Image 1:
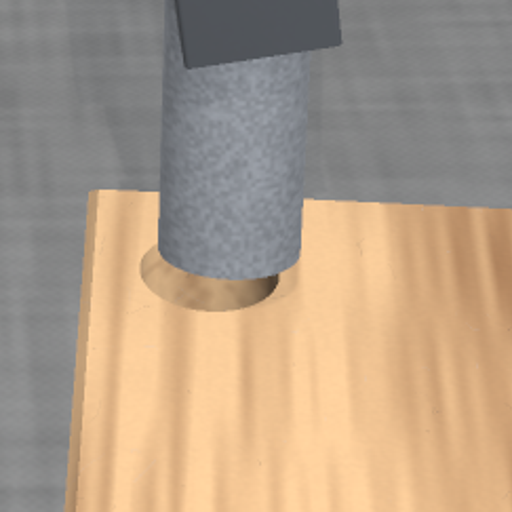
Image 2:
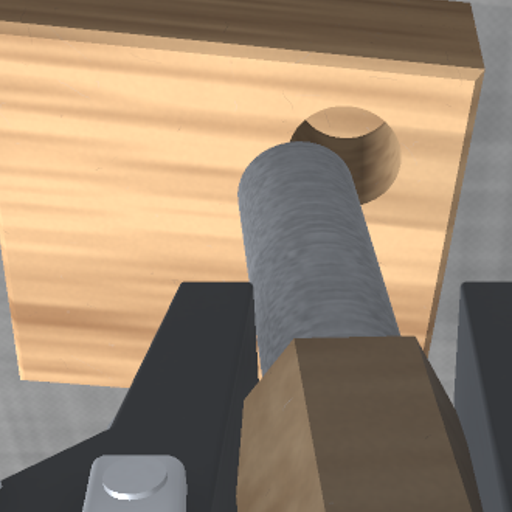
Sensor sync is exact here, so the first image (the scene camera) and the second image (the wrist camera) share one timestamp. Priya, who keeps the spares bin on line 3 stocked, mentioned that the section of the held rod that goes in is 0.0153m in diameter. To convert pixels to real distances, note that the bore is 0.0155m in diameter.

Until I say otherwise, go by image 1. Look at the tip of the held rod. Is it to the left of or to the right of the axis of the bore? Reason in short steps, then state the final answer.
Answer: Tip at (228, 248), bore at (209, 271)
Gap along the axis ≈ 7.3 mm
Pushed straight in, it lands at (225, 303)
Its miss has a component of 18.0 px right
Scale that way ≈ 9.15 px/mm
Offset = 18.0 / 9.15 = 2.0 mm
Answer: right
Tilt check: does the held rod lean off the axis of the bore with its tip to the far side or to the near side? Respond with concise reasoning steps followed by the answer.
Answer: Tip at (228, 248)
10 mm back along its center line: (232, 164)
If it were straight, that would be at (233, 171)
The difference has a component of 8.0 px to the far side
At about 5.04 px/mm, that's 8.0 / 5.04 = 1.6 mm
Its back end leans asin(1.6 / 10) = 9° that way, so its tip points to the near side
Answer: near side
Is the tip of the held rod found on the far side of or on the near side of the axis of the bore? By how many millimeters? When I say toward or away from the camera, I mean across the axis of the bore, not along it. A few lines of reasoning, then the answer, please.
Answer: Image 1: tip at (228, 248), bore at (209, 271)
Image 2: tip at (296, 193), bore at (344, 158)
Let g be the gap along the axis, d the offset away from image 1's camera, and s the offset to the right in image 1
s ≈ 2.0 mm
In image 1 it looks 2.5 mm out along the axis: 0.82 g + 0.57 d = 2.5
In image 2 it looks -6.2 mm across the axis (right is positive): 0.99 d - 0.12 s = -6.2
Solving: g = 7.2 mm, d = -6.0 mm
Answer: near side, 6.0 mm
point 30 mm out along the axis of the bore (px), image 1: (223, 38)
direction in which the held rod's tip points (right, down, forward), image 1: [0.03, 0.93, 0.37]
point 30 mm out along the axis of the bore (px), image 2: (341, 291)
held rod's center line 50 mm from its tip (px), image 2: (357, 471)
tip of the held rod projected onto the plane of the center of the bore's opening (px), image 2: (298, 165)
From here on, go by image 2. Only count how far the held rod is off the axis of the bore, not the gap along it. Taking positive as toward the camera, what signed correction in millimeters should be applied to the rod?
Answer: +1.5 mm
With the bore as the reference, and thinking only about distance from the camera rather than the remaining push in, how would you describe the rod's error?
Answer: Further from the camera than the target
